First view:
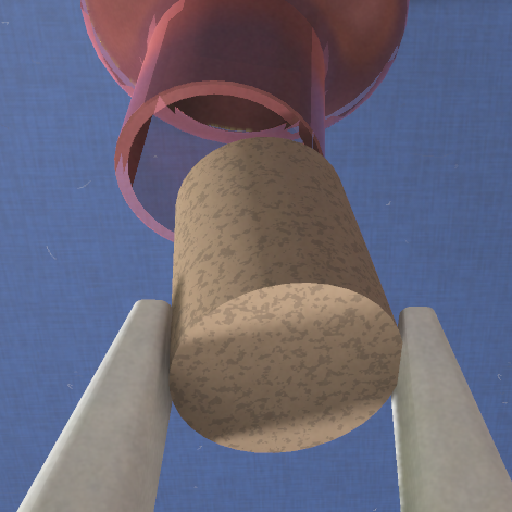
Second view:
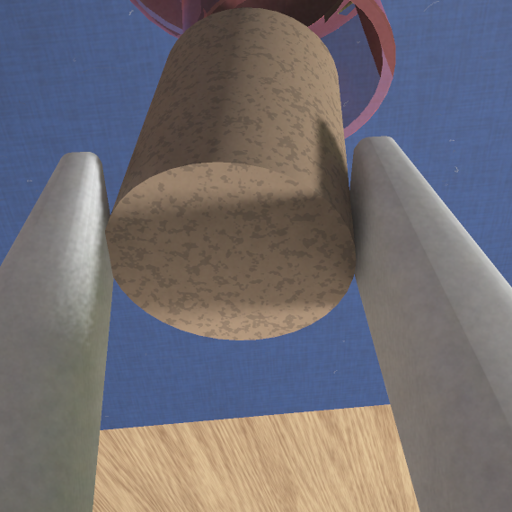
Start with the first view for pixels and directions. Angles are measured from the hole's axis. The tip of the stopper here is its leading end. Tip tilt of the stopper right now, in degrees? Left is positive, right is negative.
+8°

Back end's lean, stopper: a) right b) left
a

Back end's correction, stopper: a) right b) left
b

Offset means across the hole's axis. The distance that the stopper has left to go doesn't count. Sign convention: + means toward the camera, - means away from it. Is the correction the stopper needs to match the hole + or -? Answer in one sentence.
The correction is +.

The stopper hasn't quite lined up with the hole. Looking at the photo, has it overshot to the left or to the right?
It has overshot to the right.

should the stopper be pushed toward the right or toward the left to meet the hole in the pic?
toward the left

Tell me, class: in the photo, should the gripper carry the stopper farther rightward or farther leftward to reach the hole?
It should carry it farther leftward.
